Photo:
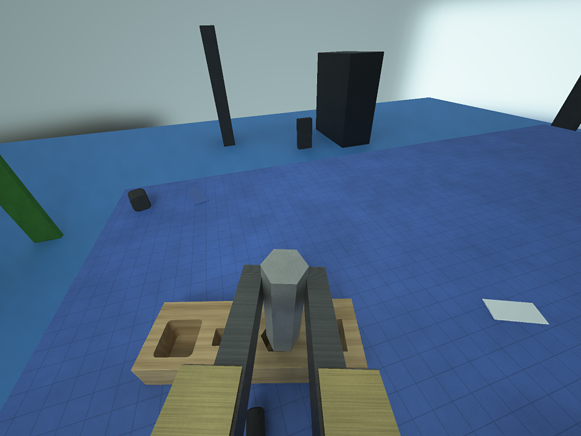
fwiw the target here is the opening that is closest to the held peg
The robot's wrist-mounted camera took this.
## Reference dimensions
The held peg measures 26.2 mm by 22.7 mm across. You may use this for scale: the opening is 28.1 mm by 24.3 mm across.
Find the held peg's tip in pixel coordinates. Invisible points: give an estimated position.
[282, 335]

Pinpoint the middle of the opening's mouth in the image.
[278, 335]

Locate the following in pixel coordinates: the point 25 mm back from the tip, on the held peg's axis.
[283, 321]

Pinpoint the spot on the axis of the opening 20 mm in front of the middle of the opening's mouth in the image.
[276, 322]

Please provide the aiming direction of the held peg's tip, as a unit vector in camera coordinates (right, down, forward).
[-0.03, 0.75, 0.66]

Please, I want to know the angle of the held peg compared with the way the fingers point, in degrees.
74 degrees

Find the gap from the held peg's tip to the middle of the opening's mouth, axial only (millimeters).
2 mm

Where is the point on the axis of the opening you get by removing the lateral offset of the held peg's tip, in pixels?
[278, 334]

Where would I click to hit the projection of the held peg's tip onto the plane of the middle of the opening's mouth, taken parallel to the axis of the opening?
[282, 336]

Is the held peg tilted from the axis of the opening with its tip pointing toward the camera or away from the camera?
away

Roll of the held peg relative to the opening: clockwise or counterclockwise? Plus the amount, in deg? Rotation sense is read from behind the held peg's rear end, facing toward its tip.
clockwise, 1 degree

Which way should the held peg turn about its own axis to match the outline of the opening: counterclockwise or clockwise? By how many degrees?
counterclockwise, 1 degree

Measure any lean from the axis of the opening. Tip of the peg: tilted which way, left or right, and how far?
3° to the left

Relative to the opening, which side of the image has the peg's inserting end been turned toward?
Left
